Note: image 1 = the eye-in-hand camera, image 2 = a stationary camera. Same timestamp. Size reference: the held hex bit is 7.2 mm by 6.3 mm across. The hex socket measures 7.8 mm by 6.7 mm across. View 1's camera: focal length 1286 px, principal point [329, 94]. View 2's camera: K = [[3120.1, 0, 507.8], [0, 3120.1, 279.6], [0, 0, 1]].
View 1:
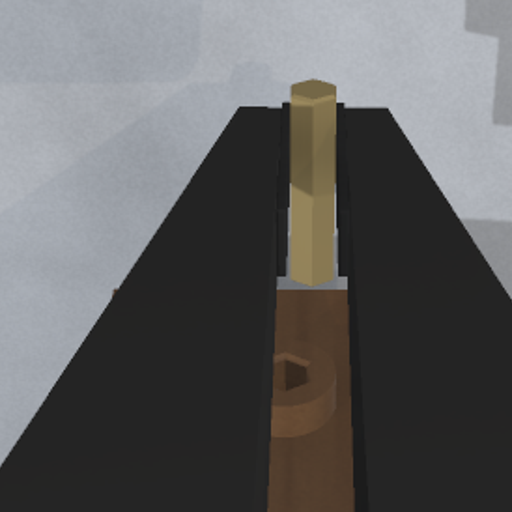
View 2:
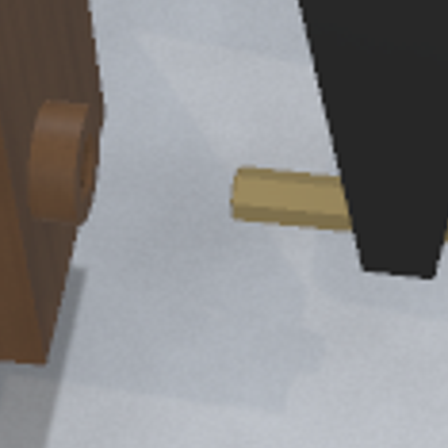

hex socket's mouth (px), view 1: [284, 371]
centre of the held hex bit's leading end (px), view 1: [311, 274]
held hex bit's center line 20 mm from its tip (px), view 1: [312, 157]
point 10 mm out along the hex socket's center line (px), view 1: [284, 320]
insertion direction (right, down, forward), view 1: [-0.01, 0.89, 0.46]
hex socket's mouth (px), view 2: [87, 165]
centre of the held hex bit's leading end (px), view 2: [234, 192]
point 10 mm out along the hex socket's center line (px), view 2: [161, 172]
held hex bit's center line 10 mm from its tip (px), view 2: [309, 200]
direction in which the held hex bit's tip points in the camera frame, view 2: [-0.99, -0.11, 0.05]
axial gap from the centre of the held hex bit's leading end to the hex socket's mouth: 20.7 mm
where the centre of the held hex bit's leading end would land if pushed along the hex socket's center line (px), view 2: [79, 177]
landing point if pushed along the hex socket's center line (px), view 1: [311, 383]
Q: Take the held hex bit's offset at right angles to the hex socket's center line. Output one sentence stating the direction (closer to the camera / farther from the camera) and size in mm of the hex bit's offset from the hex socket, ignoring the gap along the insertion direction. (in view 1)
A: The hex bit is 2.9 mm closer to the camera.
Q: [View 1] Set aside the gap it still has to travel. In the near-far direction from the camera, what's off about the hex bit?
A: It's too near the camera.
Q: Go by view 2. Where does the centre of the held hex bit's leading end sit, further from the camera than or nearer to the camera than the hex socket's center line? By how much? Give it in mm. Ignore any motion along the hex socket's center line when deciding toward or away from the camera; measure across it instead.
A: 4.8 mm nearer
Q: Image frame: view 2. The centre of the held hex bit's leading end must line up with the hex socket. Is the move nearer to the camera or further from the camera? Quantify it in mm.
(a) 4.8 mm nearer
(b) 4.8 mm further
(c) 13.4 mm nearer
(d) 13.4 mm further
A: b
